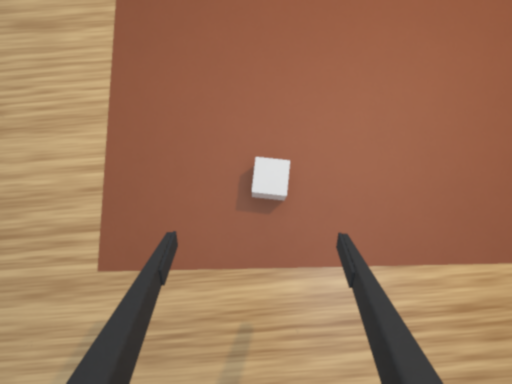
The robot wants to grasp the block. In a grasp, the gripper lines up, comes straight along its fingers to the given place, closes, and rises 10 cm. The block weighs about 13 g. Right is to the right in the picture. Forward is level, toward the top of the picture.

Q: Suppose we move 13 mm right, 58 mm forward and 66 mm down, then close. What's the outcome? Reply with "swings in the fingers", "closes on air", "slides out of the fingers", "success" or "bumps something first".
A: success

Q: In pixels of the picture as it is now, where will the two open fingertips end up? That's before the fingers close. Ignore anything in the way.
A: (218, 165) and (329, 166)

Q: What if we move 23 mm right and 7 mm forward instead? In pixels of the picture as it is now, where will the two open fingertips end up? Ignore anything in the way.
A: (222, 225) and (380, 226)

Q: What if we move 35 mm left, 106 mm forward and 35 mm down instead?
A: (145, 85) and (267, 86)

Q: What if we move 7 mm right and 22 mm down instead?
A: (198, 240) and (340, 241)

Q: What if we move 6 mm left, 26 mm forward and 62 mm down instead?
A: (190, 205) and (306, 207)

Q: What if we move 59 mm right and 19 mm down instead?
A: (286, 239) and (430, 241)

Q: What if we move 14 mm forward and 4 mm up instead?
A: (176, 211) and (337, 213)

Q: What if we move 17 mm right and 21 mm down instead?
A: (214, 239) and (356, 241)

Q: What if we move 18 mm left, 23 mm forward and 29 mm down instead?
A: (161, 202) and (296, 204)
